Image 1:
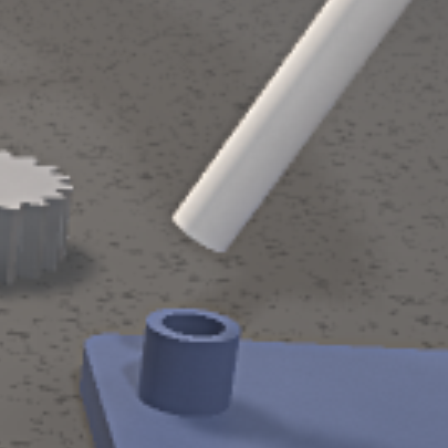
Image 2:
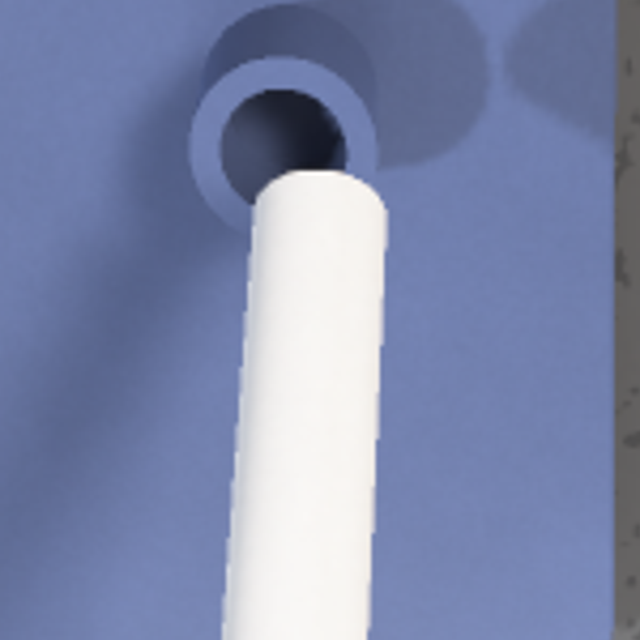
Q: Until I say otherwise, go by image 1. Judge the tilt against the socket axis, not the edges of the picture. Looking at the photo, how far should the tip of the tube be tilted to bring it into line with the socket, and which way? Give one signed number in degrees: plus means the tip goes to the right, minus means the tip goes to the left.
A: 27°

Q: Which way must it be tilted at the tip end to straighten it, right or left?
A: right

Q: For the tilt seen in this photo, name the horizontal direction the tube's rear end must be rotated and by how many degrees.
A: Left, 27°

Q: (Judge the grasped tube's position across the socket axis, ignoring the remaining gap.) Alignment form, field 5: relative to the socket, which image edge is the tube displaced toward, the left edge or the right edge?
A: Left edge

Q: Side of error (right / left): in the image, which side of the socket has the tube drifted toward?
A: Left

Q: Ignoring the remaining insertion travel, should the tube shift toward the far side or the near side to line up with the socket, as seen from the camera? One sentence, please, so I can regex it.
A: It should shift toward the near side.

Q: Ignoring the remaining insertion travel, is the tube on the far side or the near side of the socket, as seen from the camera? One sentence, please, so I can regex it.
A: It is on the far side.
